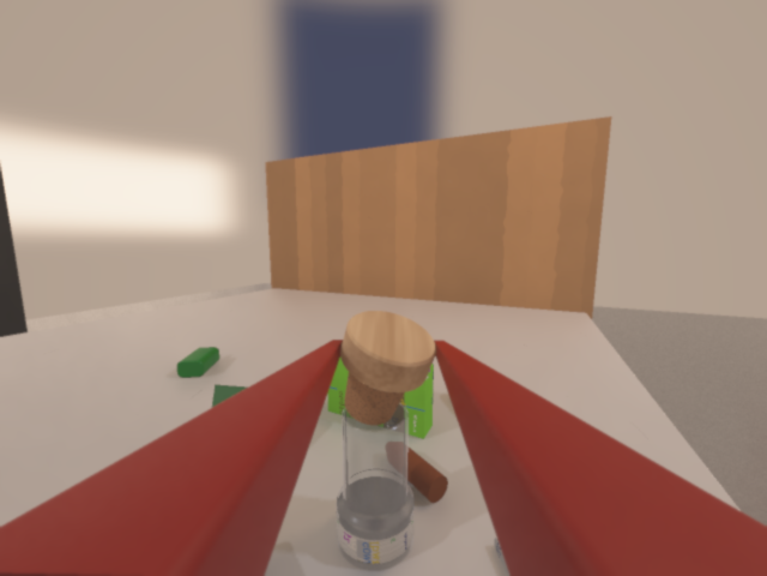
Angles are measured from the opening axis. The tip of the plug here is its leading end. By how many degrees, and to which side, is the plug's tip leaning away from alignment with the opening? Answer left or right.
15 degrees, left
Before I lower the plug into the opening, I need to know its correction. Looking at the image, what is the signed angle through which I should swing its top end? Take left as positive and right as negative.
15°
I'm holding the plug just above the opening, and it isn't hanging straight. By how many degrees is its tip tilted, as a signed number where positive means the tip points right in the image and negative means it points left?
-15°
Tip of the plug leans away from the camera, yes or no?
Yes
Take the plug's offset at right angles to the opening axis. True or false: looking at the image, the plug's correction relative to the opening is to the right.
True
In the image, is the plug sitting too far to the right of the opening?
No
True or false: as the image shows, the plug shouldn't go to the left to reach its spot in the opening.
True
